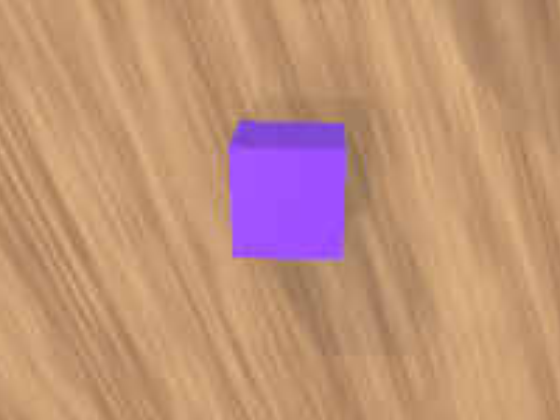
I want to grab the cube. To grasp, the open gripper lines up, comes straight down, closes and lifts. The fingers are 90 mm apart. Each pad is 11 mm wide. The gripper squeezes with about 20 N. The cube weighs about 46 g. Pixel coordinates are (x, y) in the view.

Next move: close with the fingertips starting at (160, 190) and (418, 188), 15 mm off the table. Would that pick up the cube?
Yes
